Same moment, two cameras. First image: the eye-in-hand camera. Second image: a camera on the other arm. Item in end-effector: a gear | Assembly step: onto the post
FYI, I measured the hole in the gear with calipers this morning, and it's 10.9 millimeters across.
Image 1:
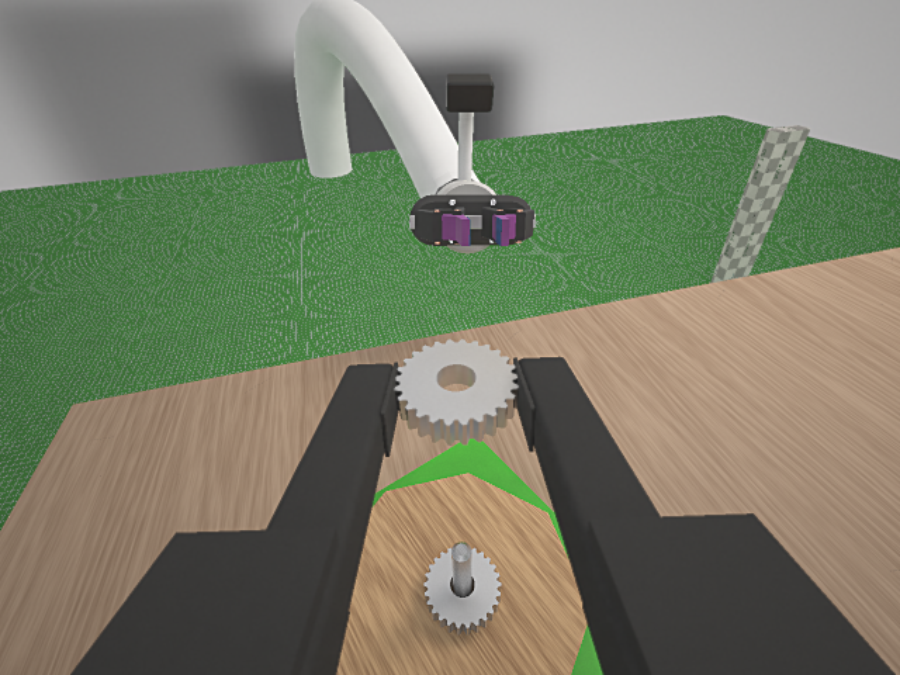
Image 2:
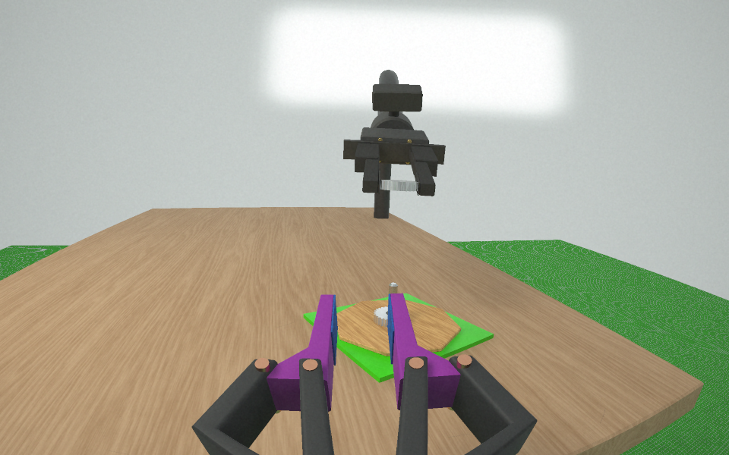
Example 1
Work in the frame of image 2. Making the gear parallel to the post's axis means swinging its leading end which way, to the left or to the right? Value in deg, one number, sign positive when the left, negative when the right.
0
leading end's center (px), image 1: (456, 397)
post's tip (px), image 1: (461, 549)
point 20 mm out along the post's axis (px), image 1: (460, 522)
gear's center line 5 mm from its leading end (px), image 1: (456, 384)
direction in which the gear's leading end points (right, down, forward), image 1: [0.04, 0.80, 0.59]
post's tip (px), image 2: (393, 283)
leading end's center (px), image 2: (398, 189)
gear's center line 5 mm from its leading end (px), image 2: (398, 183)
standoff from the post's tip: 85.9 mm
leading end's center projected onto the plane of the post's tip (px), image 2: (393, 283)
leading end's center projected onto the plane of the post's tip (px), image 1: (461, 550)
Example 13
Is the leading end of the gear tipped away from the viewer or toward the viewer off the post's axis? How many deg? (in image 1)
0 deg
